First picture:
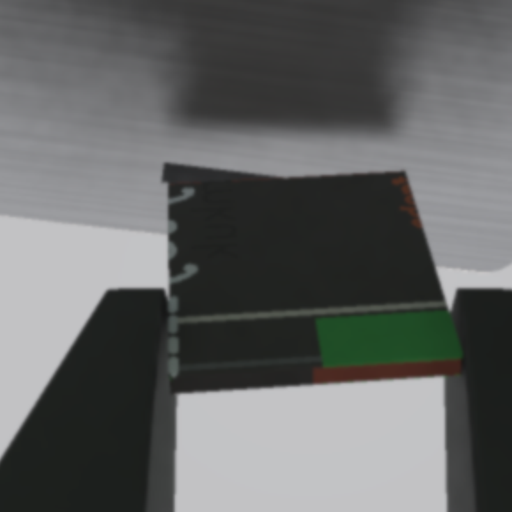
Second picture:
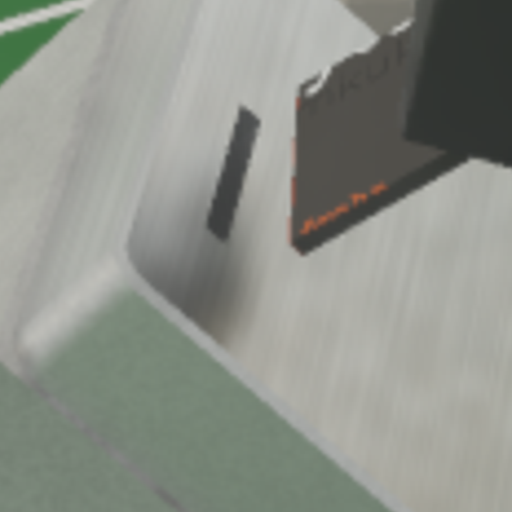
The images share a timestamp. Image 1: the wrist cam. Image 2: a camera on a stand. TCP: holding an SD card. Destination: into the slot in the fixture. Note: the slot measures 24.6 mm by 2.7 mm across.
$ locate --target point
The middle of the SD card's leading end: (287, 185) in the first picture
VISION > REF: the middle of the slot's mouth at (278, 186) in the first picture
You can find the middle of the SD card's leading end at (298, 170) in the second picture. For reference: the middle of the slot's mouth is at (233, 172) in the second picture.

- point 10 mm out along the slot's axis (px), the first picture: (280, 249)
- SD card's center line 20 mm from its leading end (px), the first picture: (304, 294)
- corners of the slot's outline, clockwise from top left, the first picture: (163, 162), (394, 191), (389, 210), (161, 182)
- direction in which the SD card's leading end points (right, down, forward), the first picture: [-0.09, -0.56, 0.82]
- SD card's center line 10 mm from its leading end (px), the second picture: (382, 121)
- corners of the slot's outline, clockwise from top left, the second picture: (241, 102), (261, 120), (226, 245), (204, 226)
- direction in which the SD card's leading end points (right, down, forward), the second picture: [-0.83, 0.49, 0.29]
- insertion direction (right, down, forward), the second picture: [-0.71, 0.63, 0.32]
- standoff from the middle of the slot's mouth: 4.7 mm
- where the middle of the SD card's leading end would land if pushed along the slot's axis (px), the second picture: (265, 200)
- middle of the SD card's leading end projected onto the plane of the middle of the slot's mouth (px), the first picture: (286, 156)
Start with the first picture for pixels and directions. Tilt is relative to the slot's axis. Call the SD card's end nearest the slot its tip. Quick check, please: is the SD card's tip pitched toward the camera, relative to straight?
No
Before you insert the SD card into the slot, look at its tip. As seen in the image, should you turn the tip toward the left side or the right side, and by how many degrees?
The right side, 3 degrees
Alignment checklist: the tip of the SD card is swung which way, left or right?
left
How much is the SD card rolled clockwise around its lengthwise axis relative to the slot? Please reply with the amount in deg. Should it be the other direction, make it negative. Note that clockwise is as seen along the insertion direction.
-11
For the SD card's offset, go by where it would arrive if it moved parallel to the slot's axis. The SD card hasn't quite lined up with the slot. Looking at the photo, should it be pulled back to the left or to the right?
It should be pulled back to the left.
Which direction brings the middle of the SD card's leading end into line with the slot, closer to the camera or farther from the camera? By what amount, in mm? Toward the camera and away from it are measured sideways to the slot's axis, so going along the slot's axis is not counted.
4.0 mm farther
